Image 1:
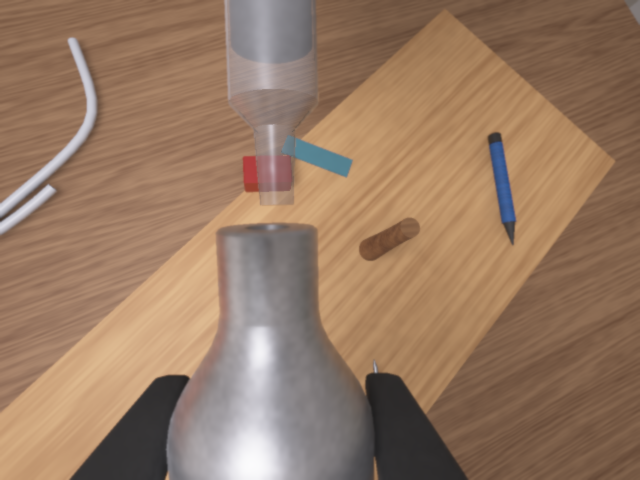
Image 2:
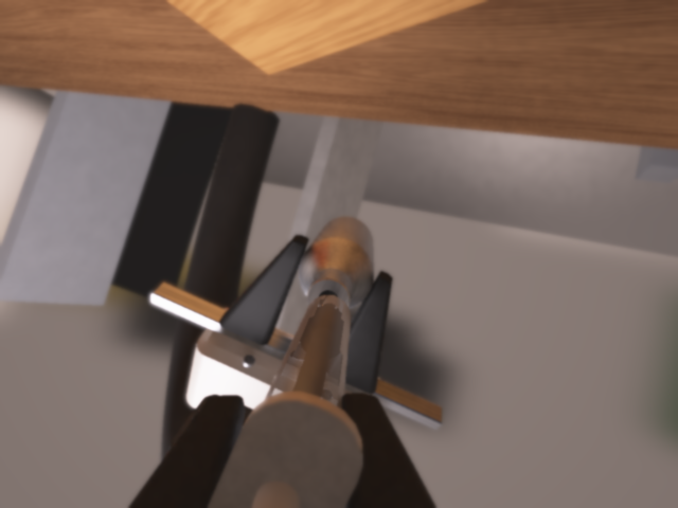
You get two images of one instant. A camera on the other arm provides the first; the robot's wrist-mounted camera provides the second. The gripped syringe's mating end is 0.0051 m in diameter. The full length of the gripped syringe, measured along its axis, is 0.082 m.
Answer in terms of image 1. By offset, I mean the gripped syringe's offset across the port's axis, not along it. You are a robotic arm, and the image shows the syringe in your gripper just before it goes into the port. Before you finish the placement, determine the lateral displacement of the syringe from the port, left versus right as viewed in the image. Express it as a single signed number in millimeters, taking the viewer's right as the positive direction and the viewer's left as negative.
+1 mm

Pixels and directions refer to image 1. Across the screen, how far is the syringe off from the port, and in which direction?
1 mm to the right

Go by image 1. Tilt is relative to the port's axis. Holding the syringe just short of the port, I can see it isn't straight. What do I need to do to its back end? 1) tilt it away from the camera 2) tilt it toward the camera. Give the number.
2

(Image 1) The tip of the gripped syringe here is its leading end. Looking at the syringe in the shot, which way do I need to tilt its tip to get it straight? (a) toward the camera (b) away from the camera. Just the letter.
b

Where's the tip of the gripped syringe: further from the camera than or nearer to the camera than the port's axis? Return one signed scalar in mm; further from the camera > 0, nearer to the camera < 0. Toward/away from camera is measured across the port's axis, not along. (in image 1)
1
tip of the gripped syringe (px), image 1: (277, 205)
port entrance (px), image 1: (267, 227)
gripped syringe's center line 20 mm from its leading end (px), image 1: (271, 37)
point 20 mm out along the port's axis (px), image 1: (261, 53)
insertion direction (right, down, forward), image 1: [0.02, 0.99, 0.12]
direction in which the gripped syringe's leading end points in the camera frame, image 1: [0.03, 1.00, 0.05]
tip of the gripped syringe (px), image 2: (332, 302)
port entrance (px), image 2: (328, 299)
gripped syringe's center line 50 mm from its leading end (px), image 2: (304, 405)
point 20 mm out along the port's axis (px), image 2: (318, 330)
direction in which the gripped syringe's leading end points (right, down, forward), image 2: [0.09, -0.14, 0.99]
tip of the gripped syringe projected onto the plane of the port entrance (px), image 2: (333, 299)
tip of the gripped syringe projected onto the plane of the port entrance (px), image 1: (277, 226)
